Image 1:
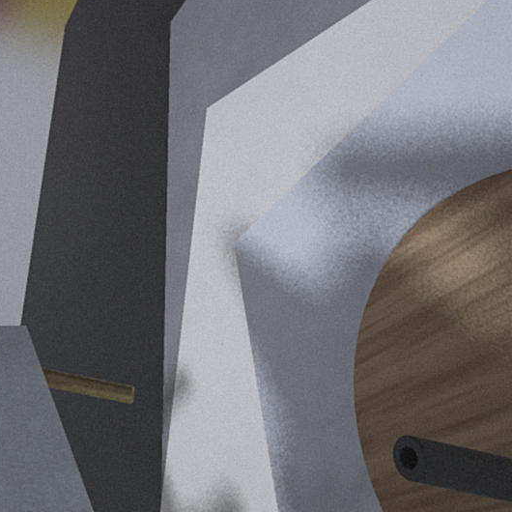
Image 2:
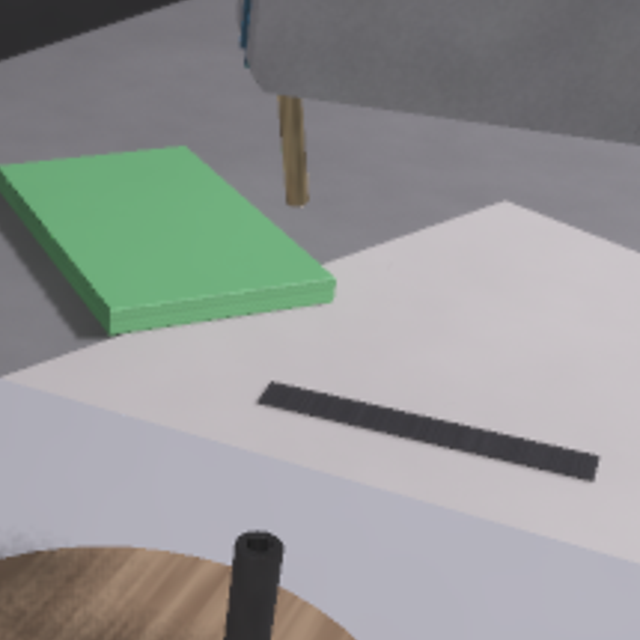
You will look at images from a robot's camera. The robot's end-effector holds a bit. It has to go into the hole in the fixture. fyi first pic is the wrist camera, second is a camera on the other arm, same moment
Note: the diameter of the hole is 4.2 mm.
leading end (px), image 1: (133,395)
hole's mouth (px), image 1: (407,457)
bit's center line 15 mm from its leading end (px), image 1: (53,379)
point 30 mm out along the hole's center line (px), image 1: (270,427)
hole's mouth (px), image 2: (259,543)
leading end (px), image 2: (297,202)
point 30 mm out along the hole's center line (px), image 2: (280,383)
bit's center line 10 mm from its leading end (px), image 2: (292,135)
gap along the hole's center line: 57.9 mm
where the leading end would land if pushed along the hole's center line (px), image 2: (254,544)
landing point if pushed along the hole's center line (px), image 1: (404,454)

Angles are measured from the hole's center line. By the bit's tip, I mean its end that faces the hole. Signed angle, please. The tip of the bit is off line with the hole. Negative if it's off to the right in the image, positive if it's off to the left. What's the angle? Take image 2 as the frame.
-10°

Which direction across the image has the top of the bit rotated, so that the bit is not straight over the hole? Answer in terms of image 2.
Left

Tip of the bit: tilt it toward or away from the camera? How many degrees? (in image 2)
Toward, 14°

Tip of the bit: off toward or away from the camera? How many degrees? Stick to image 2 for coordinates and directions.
Away, 14°

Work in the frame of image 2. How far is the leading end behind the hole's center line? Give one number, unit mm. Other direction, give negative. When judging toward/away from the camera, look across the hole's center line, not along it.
-0.2

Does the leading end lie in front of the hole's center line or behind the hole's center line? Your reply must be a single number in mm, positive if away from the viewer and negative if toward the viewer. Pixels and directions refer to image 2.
-0.2
